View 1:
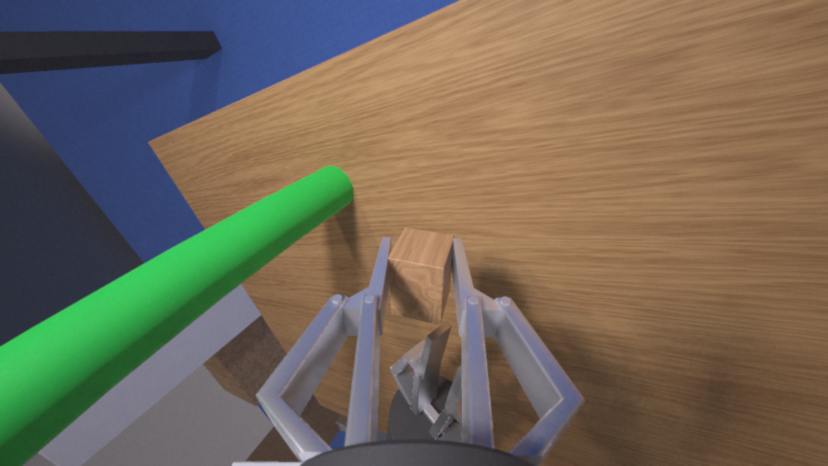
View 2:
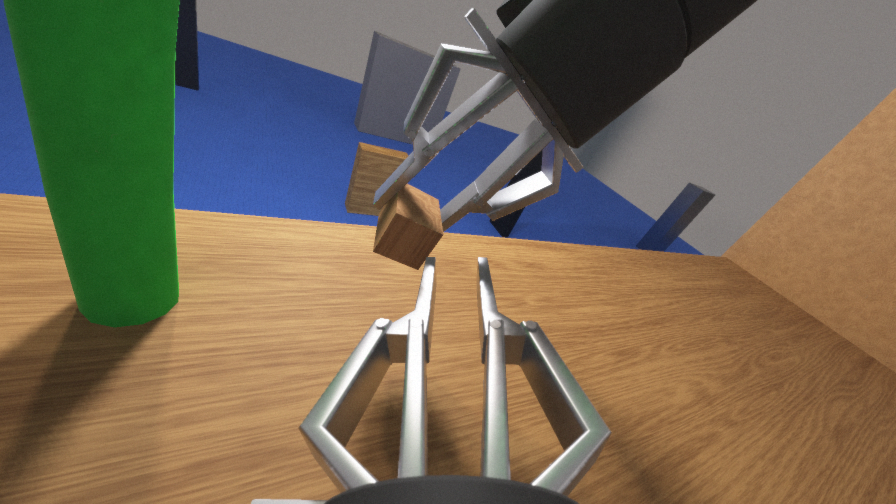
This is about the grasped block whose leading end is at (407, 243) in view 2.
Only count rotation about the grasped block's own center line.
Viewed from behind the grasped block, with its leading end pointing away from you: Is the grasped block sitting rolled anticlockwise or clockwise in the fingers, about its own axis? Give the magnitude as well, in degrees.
Clockwise, 15 deg

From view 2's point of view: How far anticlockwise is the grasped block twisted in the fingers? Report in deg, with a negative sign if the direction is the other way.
15

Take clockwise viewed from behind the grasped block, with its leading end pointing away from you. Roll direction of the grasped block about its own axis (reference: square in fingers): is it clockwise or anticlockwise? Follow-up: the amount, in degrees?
Clockwise, 15 deg

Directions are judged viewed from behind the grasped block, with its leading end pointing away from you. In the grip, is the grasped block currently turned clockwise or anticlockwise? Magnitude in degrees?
Clockwise, 15 deg
